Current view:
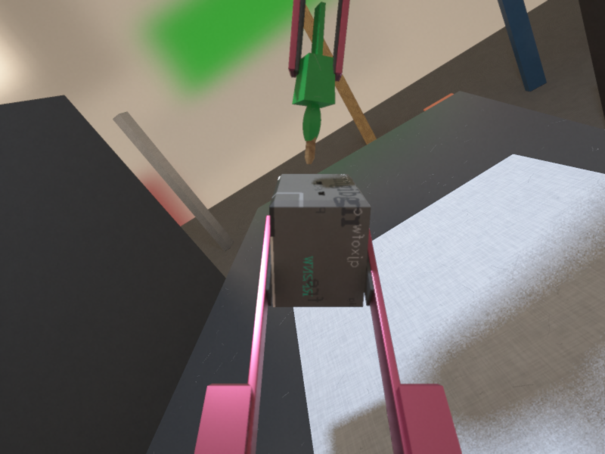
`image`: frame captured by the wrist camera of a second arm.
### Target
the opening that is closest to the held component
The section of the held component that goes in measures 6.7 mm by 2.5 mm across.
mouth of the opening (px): (319, 183)
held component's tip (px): (308, 164)
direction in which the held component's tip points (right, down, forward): [-0.07, 0.98, 0.20]
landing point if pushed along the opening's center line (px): (308, 183)
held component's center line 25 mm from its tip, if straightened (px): (309, 105)
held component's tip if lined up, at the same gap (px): (319, 163)
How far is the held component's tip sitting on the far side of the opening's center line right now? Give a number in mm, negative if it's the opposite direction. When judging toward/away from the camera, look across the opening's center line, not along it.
-0.4
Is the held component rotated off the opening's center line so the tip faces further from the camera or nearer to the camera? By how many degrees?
9° nearer
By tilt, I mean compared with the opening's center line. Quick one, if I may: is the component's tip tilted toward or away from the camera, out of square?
Toward
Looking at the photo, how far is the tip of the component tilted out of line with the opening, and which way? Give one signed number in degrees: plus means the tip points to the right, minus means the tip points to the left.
-4°
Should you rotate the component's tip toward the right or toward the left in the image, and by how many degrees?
Toward the right, 4°
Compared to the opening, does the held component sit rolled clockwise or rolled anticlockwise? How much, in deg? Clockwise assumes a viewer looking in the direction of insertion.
Hard to tell from this view: somewhere between 16° anticlockwise and 49° anticlockwise. A closer look or another angle would help.
